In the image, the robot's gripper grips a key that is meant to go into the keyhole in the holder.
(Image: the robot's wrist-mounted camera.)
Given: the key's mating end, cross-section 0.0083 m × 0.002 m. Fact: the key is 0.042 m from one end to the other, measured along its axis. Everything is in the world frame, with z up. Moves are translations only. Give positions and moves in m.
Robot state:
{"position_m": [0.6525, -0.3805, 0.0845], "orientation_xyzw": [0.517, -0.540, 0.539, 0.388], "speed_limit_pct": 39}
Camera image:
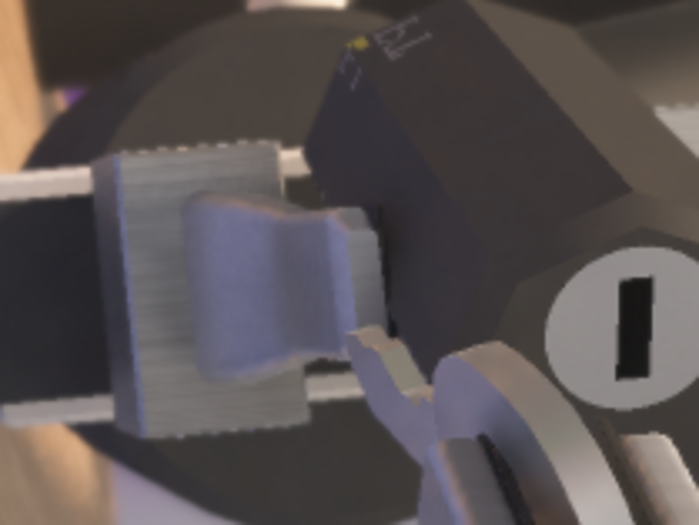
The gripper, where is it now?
[0.6525, -0.3805, 0.0845]
